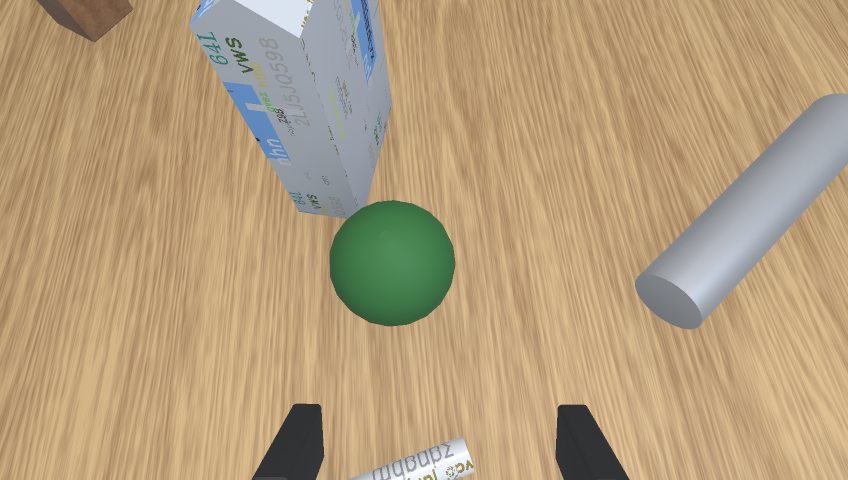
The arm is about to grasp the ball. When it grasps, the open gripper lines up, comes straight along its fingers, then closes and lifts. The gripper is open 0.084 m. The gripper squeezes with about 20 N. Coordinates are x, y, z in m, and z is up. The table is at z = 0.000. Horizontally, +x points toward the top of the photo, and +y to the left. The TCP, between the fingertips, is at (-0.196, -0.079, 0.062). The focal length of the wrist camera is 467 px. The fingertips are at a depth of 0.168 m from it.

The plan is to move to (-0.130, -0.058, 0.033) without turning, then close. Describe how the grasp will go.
It's held firmly, and lifts cleanly.
